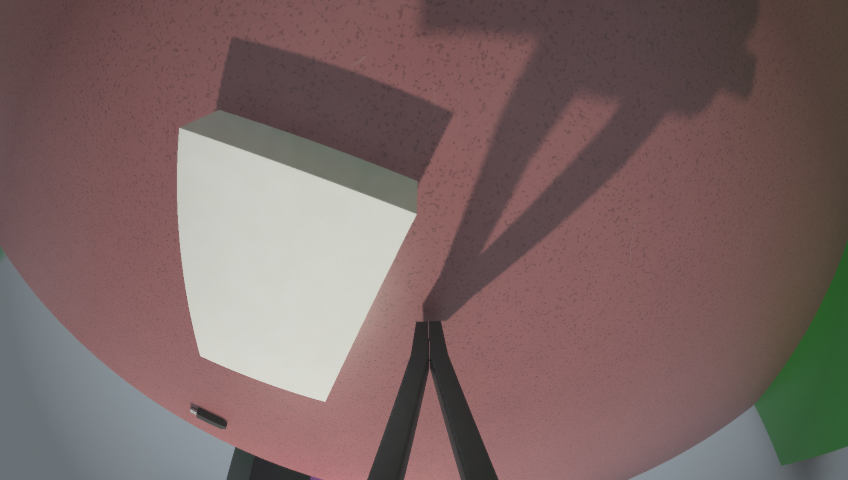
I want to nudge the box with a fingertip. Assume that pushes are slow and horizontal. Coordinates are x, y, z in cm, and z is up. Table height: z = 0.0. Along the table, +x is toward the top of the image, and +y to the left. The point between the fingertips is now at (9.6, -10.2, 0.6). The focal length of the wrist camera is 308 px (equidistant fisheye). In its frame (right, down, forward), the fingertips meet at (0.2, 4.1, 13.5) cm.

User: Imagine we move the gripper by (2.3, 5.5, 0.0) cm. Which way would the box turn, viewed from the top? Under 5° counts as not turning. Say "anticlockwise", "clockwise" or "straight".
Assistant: straight
